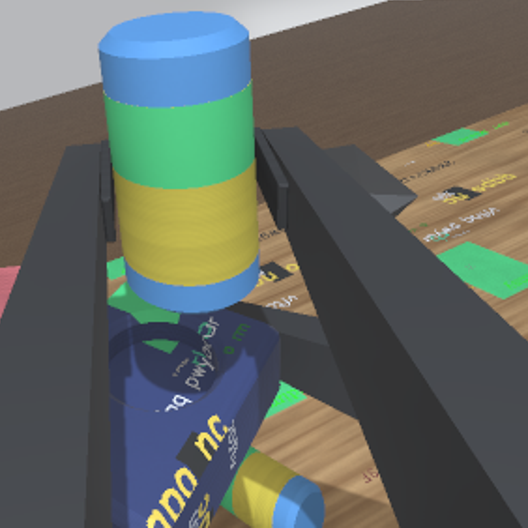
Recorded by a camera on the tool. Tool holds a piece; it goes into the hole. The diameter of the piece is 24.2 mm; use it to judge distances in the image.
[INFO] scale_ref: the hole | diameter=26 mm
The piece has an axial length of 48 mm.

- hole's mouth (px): (157, 354)
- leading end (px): (192, 277)
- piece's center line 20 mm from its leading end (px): (183, 179)
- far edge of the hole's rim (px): (155, 314)
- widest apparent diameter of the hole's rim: 119 px
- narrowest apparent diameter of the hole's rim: 88 px
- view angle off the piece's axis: 54 degrees
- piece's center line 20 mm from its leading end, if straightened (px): (185, 179)
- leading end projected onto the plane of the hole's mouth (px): (200, 400)
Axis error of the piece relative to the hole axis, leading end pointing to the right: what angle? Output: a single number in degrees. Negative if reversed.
1
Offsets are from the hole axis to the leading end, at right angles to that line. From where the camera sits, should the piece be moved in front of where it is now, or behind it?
behind
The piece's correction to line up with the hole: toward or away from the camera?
Away
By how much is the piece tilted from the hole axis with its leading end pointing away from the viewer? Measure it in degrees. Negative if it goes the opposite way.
0
